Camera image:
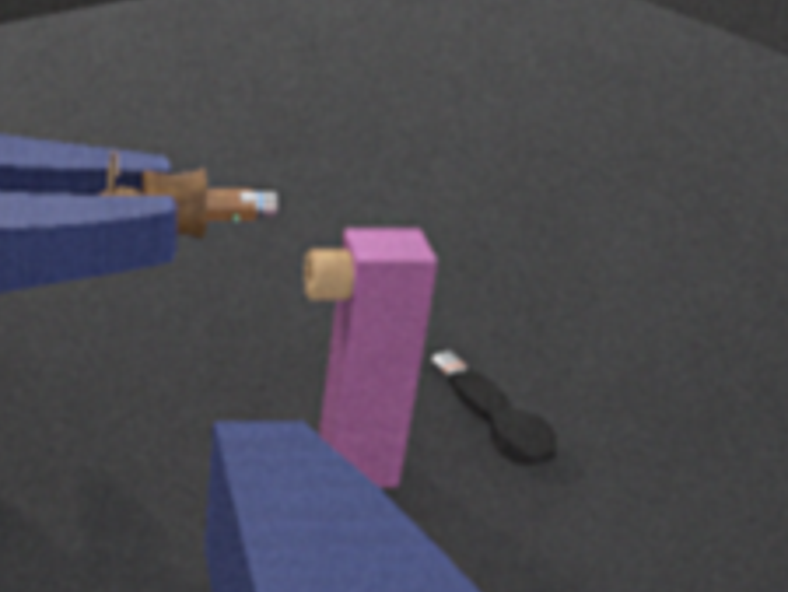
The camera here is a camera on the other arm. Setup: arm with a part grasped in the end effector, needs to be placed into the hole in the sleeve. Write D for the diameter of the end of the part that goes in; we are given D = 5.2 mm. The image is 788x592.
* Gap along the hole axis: 4.2 mm
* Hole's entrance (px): (310, 274)

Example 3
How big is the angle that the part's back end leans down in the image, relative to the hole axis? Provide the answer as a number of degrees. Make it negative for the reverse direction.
0
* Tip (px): (275, 204)
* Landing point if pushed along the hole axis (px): (293, 204)

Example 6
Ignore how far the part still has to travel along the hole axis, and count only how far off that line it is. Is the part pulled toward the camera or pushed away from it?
pushed

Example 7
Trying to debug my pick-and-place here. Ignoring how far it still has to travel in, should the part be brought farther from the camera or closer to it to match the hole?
Closer

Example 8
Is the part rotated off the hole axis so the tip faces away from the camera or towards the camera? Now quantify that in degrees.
Can't tell exactly from this view: probably between 23° towards and 11° away. A closer look or another angle would help.

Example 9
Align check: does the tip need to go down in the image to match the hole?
Yes

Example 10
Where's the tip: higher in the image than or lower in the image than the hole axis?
Higher
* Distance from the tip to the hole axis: 23.5 mm
